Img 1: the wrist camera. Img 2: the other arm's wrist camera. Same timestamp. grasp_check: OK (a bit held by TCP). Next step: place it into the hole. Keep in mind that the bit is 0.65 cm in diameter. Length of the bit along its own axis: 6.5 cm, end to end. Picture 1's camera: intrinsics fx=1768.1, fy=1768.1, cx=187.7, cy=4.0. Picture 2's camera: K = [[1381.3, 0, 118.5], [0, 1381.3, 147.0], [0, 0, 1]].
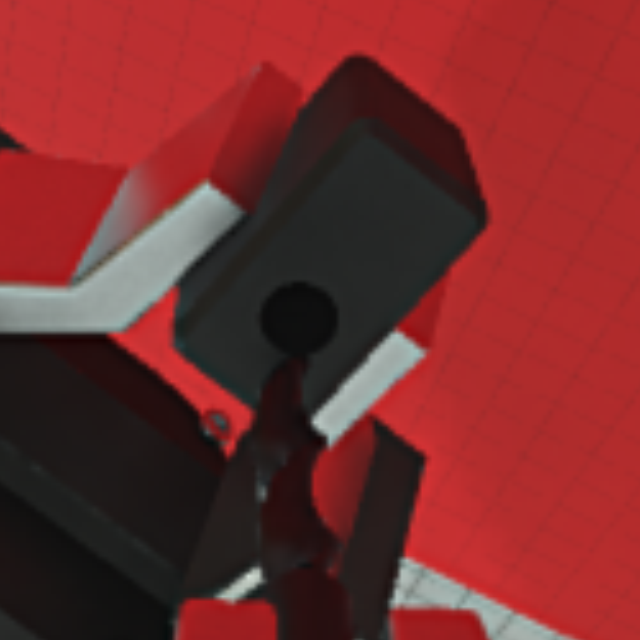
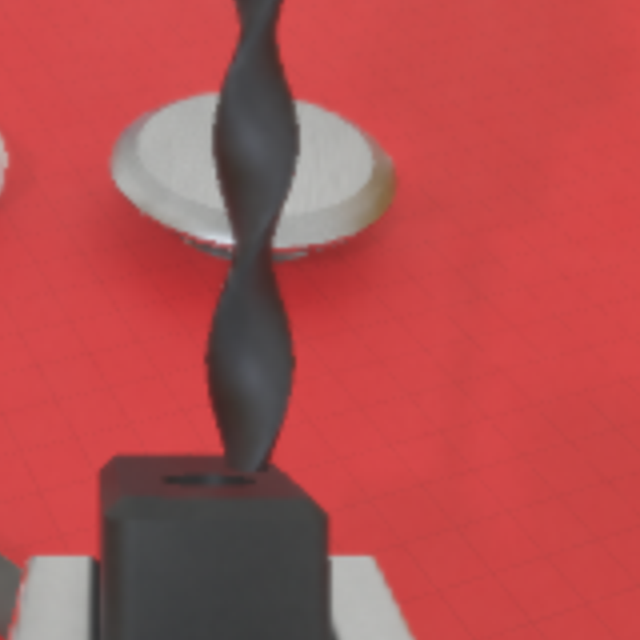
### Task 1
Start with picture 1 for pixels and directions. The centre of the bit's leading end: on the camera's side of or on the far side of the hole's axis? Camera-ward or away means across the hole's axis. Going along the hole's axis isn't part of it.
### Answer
far side
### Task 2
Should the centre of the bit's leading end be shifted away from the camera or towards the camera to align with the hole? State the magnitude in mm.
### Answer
5.3 mm towards
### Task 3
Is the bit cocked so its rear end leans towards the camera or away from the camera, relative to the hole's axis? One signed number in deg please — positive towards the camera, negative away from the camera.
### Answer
0
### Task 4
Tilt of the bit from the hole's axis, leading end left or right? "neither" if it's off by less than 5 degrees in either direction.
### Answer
neither
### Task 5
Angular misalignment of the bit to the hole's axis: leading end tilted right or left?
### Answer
left
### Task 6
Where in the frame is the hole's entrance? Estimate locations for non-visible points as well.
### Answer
[298, 319]
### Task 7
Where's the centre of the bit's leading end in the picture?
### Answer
[284, 379]
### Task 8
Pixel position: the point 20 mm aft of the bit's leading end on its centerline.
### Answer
[294, 491]
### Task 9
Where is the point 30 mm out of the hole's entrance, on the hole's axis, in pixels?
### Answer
[302, 483]
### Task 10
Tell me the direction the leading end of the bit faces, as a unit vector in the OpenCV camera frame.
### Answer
[0.01, -0.24, 0.97]
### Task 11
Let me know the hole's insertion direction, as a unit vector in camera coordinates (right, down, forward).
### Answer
[0.05, -0.23, 0.97]
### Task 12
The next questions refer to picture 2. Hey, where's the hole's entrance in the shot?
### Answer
[208, 480]
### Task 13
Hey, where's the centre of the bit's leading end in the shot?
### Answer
[247, 468]
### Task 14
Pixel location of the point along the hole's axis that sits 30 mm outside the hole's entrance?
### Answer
[208, 84]
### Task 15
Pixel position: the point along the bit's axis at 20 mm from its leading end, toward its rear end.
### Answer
[254, 189]
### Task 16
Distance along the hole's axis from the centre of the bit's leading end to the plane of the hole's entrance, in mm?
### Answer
1.5 mm
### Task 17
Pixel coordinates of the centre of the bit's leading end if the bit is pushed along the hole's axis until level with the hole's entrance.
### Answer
[247, 489]
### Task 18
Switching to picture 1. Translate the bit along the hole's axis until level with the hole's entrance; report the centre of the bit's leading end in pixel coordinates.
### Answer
[284, 372]
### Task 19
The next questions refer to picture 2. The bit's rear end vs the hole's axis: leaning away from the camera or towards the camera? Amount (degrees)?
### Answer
1 degree away
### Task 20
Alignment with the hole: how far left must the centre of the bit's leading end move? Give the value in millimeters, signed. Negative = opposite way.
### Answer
2.8
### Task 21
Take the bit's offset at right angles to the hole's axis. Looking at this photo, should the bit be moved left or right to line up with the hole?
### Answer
It should be moved left.
